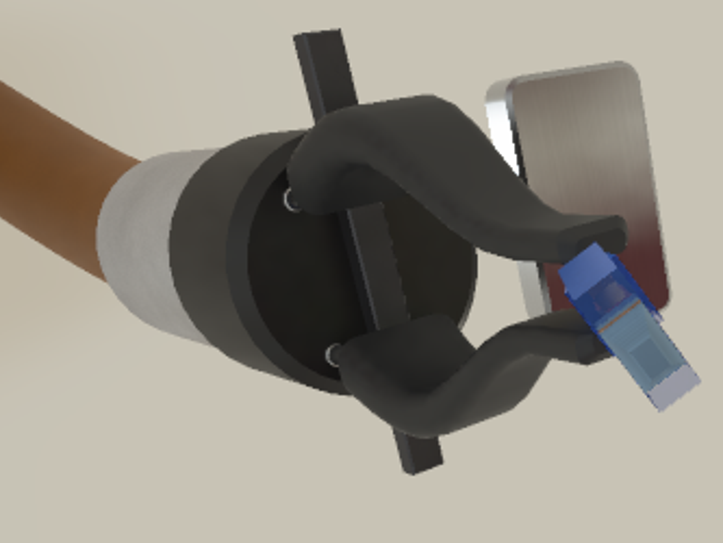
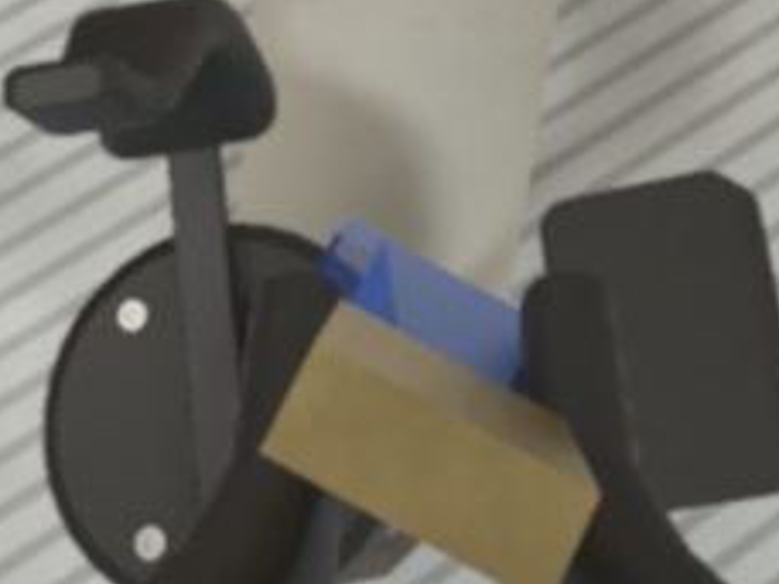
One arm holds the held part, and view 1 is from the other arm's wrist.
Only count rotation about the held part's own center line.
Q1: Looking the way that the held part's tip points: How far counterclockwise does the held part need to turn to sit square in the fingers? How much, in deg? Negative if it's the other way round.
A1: +27
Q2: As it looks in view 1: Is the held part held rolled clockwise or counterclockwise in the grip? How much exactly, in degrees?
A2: 27° counterclockwise
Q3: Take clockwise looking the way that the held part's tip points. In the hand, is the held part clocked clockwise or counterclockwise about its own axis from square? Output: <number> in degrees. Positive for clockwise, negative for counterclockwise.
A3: +27
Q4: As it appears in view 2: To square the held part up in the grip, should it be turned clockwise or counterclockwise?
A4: counterclockwise
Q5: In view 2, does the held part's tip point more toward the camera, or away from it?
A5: away
